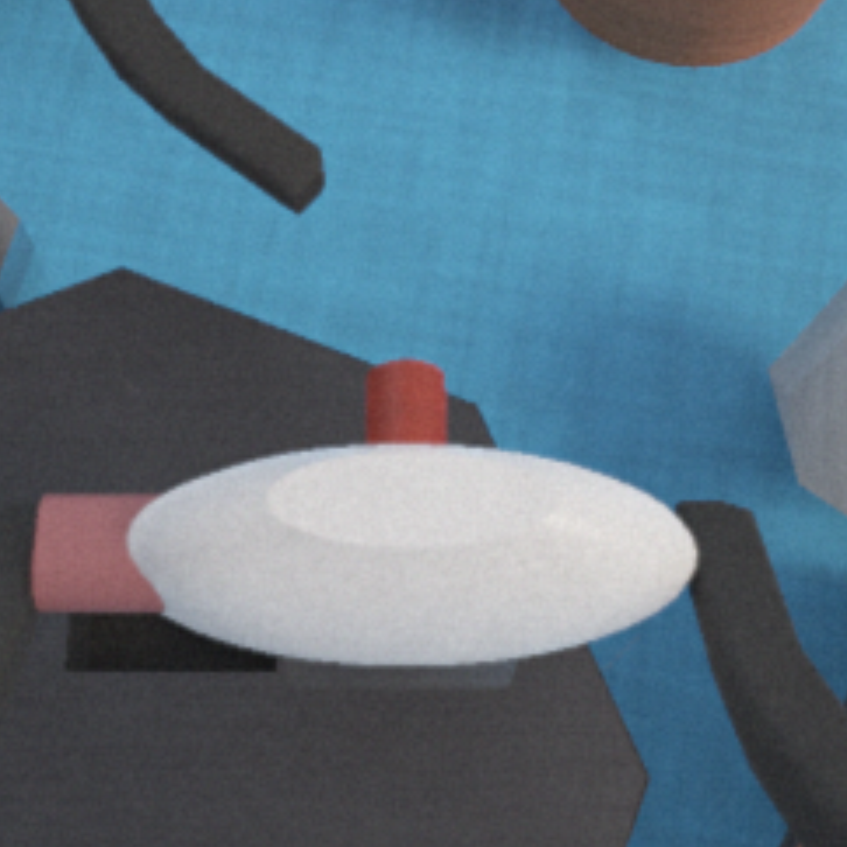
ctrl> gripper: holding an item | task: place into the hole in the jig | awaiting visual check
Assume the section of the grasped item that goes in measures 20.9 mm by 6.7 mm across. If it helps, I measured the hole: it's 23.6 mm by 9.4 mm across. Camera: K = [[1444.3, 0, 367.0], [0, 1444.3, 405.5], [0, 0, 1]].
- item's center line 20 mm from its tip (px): (404,579)

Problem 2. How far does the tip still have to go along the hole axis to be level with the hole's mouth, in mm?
Hard to tell when looking along the axis: probably 17 to 35 mm. A look from the side would help.
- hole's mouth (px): (172,629)
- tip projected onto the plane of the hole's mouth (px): (393,687)

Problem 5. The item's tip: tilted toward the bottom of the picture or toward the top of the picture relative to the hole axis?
down

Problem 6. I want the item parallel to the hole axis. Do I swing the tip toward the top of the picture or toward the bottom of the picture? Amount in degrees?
9° up

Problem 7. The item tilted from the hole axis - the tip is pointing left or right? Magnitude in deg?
1° left

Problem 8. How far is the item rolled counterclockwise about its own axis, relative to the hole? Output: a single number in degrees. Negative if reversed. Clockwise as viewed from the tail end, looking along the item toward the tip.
0

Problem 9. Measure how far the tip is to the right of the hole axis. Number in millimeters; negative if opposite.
+25
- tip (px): (397,655)

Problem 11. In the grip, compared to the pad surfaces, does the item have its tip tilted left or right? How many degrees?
1° left
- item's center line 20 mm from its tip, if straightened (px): (402,617)
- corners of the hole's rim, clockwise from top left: (70,588), (277,588), (276,671), (64,671)
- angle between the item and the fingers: 62°
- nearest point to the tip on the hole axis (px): (141,587)
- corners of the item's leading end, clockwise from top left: (294,623), (499,623), (502,687), (293,687)

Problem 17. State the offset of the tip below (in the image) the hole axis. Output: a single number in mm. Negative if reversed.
+7

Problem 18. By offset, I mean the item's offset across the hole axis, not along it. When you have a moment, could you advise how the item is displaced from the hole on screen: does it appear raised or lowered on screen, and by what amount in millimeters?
Lowered, 7 mm
